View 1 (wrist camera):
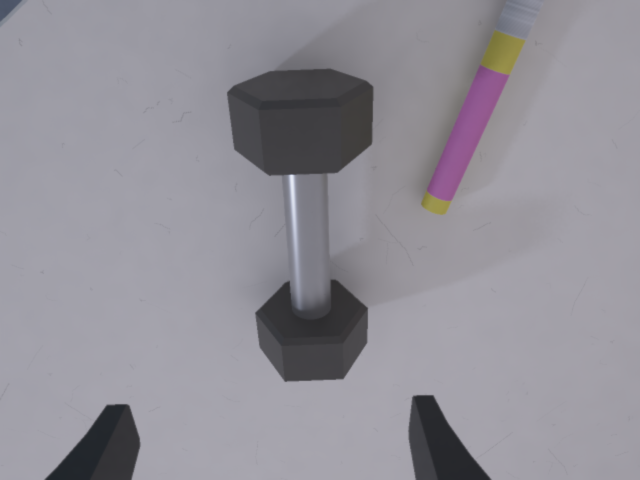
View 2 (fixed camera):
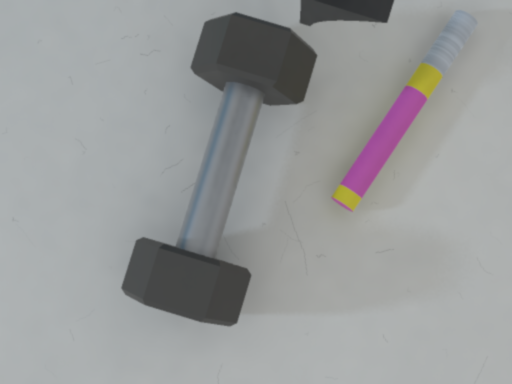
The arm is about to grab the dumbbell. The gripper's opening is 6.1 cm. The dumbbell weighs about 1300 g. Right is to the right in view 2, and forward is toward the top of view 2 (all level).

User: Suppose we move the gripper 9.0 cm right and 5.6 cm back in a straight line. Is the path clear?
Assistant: Yes
